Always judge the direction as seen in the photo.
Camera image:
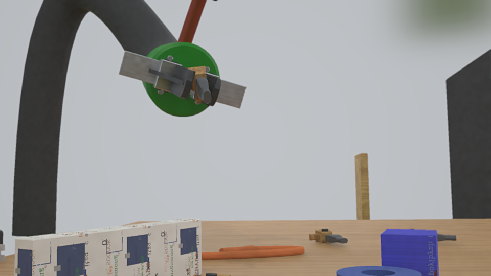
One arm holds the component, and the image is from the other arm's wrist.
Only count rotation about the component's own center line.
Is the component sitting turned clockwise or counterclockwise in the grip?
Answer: Counterclockwise
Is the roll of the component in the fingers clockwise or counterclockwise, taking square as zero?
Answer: Counterclockwise
